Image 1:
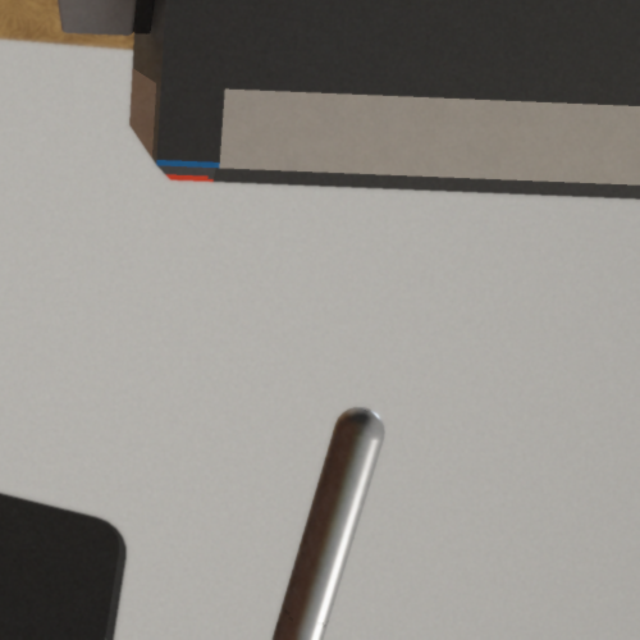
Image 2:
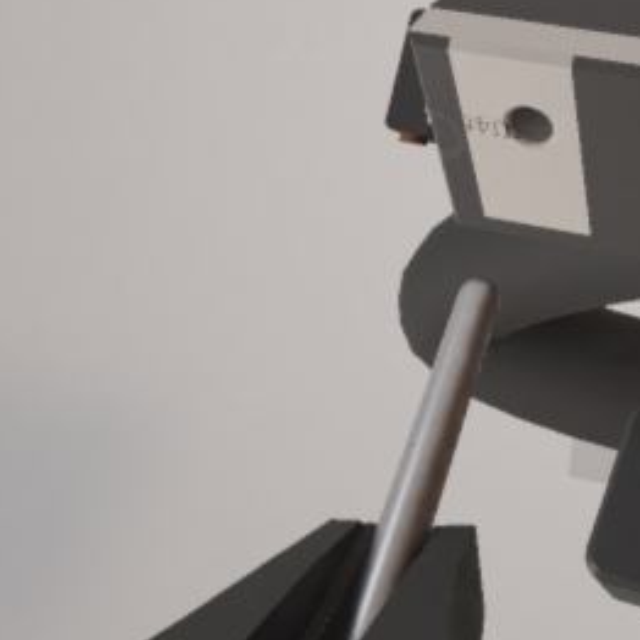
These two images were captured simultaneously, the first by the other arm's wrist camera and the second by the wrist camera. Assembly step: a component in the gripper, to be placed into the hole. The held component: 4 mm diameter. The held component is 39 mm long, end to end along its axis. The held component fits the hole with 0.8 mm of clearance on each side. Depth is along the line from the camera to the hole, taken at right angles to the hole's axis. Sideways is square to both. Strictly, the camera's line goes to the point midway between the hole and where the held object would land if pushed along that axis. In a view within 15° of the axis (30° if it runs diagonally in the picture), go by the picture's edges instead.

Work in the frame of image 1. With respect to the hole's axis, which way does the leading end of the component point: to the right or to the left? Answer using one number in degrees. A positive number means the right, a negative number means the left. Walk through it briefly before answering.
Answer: Leading end at [366, 408]
10 mm back along its center line: [332, 523]
If it were straight, that would be at [354, 525]
The difference has a component of 22.4 px to the left
At about 12.59 px/mm, that's 22.4 / 12.59 = 1.8 mm
Its rear end leans asin(1.8 / 10) = 10° that way, so its leading end points to the right
=> 10

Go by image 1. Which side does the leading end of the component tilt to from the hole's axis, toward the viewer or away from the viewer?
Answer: away

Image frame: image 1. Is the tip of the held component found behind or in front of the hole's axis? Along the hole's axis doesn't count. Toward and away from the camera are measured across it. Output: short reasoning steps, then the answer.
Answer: Image 1: leading end at [366, 408], hole at [416, 160]
Image 2: leading end at [484, 283], hole at [529, 127]
Let g be the gap along the axis, d the offset away from image 1's camera, and s the offset to the right in image 1
s ≈ -1.9 mm
In image 1 it looks 19.8 mm out along the axis: 1.0 g - 0.09 d = 19.8
In image 2 it looks 4.5 mm across the axis (right is positive): -0.72 d - 0.69 s = 4.5
Solving: g = 19.4 mm, d = -4.4 mm
=> in front
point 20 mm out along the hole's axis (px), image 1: [390, 402]
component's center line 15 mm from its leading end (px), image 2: [438, 422]
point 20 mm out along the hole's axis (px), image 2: [447, 256]
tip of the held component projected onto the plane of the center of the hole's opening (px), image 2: [557, 155]
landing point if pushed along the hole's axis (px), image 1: [390, 164]

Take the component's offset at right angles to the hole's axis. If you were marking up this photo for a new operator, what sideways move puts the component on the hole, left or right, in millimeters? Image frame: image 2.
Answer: Left, 4.4 mm

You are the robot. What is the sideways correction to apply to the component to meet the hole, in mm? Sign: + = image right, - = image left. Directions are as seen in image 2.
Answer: -4.4 mm

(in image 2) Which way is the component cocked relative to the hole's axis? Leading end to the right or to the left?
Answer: left

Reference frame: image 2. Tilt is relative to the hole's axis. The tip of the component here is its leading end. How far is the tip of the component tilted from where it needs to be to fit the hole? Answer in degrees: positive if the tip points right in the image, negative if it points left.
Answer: -10°
